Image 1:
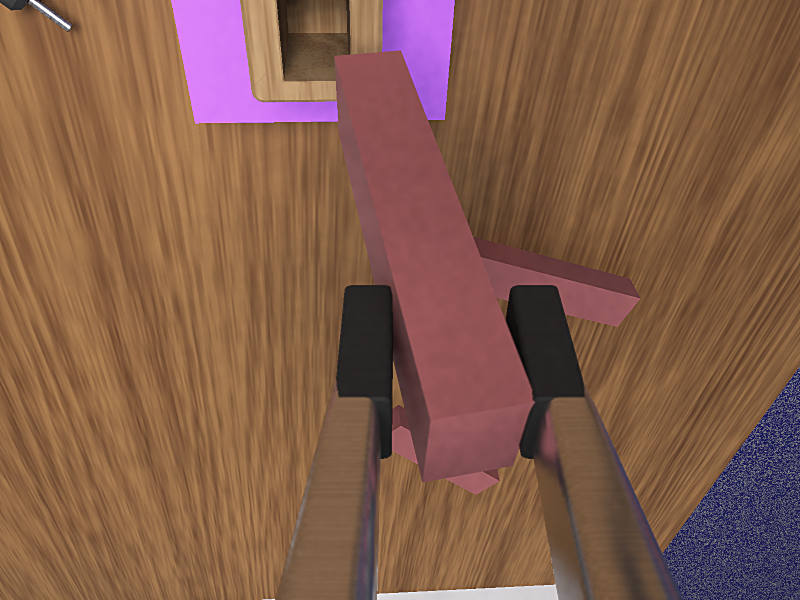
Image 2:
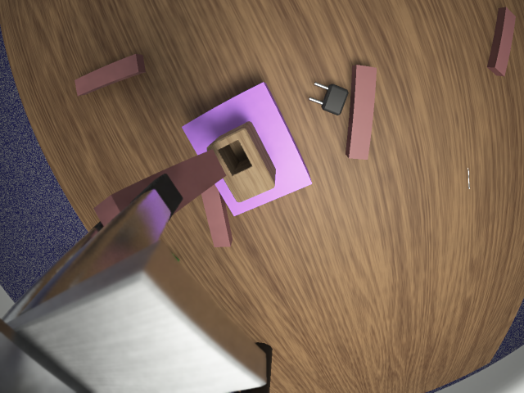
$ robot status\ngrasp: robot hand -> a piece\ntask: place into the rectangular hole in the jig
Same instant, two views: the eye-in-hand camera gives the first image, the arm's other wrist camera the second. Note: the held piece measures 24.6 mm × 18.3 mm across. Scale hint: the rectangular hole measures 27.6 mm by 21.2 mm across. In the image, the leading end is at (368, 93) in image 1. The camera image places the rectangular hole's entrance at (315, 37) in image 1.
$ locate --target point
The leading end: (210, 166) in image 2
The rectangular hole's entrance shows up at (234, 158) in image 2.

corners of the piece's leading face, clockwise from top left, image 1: (334, 55), (401, 50), (398, 126), (338, 132)
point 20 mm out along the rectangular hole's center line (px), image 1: (314, 64)
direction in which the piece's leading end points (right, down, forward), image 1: [-0.20, -0.76, 0.61]
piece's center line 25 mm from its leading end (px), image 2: (196, 174)
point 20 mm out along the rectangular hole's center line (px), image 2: (230, 164)
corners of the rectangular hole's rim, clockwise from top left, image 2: (217, 150), (238, 139), (252, 166), (232, 175)
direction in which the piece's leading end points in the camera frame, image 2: [0.25, -0.35, 0.90]
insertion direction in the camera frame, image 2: [0.08, -0.44, 0.89]
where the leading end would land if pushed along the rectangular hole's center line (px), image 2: (217, 158)
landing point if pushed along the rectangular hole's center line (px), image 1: (364, 59)
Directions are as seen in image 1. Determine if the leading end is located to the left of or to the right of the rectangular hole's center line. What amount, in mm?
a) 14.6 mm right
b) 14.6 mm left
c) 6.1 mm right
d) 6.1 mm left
a
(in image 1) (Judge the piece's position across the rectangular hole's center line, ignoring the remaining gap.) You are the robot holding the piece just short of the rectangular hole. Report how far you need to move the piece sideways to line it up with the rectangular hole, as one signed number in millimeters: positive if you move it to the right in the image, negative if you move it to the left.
-14.6 mm
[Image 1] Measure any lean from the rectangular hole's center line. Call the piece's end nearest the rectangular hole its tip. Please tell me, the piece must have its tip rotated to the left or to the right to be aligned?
To the right.
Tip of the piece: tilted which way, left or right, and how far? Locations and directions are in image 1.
7° to the left
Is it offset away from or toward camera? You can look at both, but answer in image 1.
Away
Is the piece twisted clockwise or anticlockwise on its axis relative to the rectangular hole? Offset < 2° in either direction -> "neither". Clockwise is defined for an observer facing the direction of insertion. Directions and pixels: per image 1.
neither
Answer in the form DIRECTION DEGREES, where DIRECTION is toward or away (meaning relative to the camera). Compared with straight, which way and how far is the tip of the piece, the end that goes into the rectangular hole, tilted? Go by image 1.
toward 9
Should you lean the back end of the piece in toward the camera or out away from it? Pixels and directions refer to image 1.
toward
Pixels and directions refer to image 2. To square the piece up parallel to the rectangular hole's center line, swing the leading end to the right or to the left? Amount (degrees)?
10° left
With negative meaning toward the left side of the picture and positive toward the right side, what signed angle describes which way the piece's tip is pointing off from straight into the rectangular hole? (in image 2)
+10°
